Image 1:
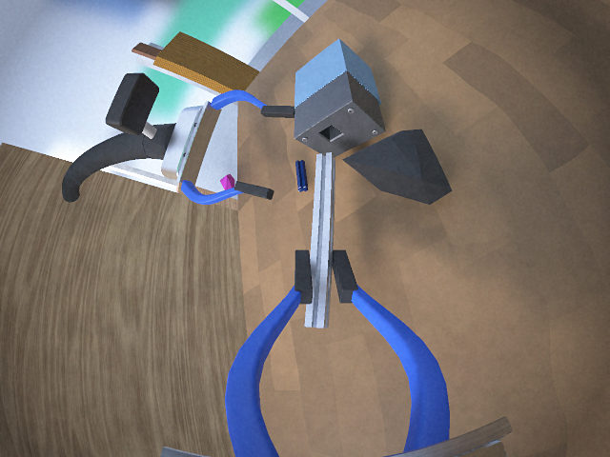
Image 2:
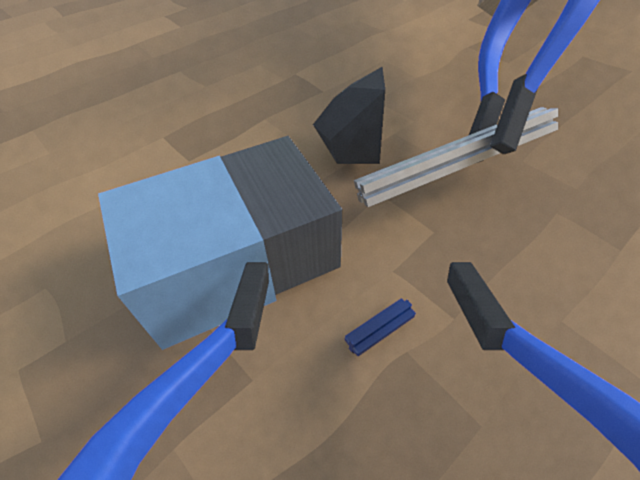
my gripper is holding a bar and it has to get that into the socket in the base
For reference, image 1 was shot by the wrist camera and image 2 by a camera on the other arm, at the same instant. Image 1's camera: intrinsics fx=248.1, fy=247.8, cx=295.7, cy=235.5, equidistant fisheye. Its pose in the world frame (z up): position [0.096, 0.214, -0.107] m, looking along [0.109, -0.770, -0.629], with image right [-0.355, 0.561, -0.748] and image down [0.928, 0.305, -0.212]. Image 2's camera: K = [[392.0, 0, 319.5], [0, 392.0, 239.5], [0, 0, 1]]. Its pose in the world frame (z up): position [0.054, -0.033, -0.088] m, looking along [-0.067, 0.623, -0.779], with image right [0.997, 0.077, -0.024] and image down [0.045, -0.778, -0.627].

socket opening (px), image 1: [330, 133]
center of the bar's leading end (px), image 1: [326, 157]
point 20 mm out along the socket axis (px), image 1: [332, 157]
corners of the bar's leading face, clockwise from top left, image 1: [316, 154], [331, 152], [335, 161], [321, 163]
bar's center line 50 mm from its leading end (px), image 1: [323, 229]
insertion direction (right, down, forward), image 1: [0.02, -0.95, 0.30]
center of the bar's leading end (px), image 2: [360, 193]
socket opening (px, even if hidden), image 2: [318, 199]
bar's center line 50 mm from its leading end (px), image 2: [456, 155]
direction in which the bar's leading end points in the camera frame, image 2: [-0.91, 0.38, -0.19]
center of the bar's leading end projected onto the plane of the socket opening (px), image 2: [324, 207]
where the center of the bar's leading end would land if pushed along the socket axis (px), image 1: [325, 137]
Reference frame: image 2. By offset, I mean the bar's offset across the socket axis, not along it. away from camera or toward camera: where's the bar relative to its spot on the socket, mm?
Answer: toward camera, 3 mm
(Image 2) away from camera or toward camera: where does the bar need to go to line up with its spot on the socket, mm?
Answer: away from camera, 3 mm
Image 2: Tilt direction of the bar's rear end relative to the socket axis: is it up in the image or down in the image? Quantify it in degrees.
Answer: up, 1°
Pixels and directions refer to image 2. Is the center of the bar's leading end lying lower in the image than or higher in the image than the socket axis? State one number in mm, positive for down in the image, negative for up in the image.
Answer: +4
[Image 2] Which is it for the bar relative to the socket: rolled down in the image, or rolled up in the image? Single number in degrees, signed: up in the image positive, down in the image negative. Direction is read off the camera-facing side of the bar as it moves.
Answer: +27
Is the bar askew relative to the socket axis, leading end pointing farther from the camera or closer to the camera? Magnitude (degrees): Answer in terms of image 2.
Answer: farther, 4°
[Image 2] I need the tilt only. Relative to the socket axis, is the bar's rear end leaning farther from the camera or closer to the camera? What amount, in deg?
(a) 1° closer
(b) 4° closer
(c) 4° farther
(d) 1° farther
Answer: b
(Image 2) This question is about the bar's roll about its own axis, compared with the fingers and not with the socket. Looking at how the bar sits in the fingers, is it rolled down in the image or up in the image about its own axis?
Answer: down
